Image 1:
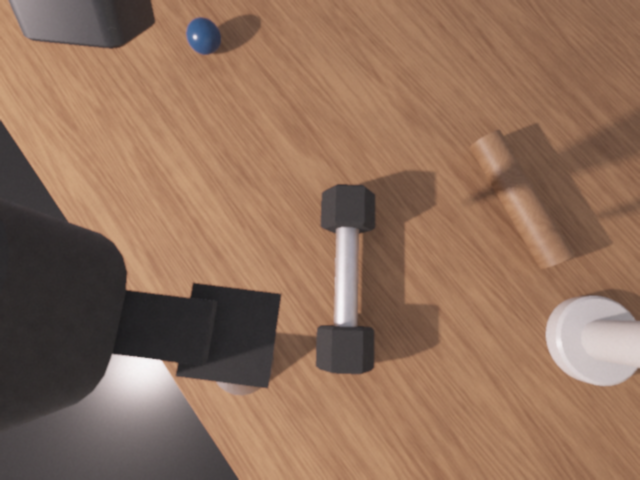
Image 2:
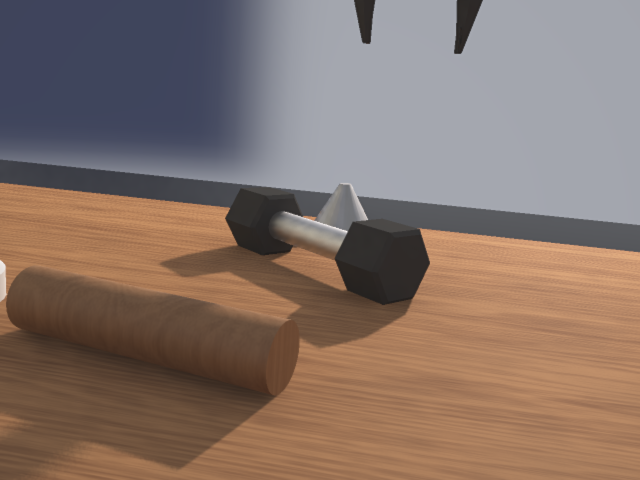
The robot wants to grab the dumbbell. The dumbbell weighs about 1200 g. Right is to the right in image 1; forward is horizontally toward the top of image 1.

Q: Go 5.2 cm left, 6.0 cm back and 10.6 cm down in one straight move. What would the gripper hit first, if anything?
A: Nothing
